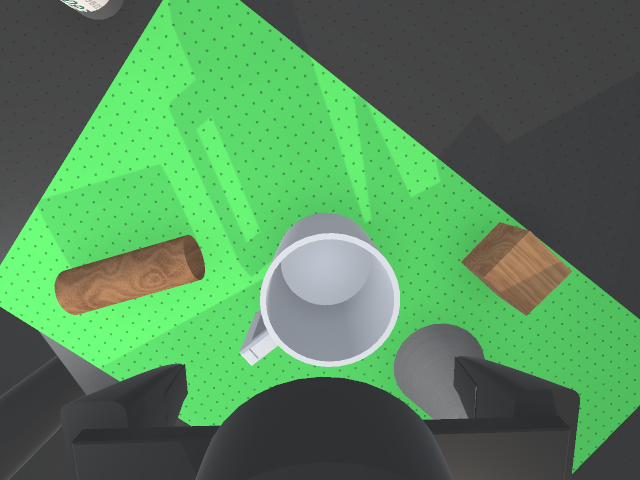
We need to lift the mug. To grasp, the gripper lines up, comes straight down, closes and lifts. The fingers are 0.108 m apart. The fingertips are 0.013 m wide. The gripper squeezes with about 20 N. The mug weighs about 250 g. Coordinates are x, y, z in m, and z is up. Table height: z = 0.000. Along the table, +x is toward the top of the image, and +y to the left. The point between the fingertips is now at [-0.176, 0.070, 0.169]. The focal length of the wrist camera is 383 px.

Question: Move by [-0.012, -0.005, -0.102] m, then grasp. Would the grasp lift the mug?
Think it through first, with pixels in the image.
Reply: Open fingertips: [246, 312] and [406, 307]
Their height above the table: 0.067 m
Way in: clear.
The fingers overlap it by 0.033 m from their tips.
Width at the pads: 0.083 m
Once gripped, the pads press on it about 10° from head-on.
Weight: about 250 g
Center of mass: [320, 280], 0.014 m horizontally from the middle of where it's gripped
The pads can hold that.
Answer: Yes.

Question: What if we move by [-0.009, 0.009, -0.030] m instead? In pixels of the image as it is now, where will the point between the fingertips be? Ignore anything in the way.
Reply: [302, 358]

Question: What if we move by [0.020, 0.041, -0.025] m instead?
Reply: [230, 305]

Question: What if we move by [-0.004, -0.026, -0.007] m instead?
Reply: [381, 374]

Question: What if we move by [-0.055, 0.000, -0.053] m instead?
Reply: [319, 415]

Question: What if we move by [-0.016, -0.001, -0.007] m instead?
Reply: [322, 401]

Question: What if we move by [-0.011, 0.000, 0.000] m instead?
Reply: [320, 399]

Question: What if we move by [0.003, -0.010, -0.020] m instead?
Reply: [341, 345]

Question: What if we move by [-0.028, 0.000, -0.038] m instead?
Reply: [319, 385]
